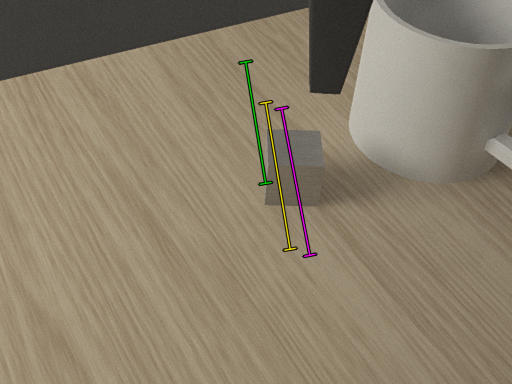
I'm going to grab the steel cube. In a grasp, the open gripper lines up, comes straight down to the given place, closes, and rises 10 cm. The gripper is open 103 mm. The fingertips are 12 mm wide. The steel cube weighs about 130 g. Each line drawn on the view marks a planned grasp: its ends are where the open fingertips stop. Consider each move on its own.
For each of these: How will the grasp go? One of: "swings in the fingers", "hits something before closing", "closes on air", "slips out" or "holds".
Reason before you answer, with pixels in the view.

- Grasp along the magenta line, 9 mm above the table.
Open fingertips: (281, 108) and (309, 255)
Way in: clear.
The fingers overlap it by 16 mm from their tips.
Width at the pads: 26 mm
Once gripped, the pads press on it head-on.
Weight: about 130 g
Center of mass: (292, 167), 1 mm horizontally from the middle of where it's gripped
The pads can hold that.
Answer: holds

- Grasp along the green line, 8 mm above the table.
Open fingertips: (245, 62) and (265, 183)
Way in: a finger hits the steel cube at (279, 161).
Answer: hits something before closing
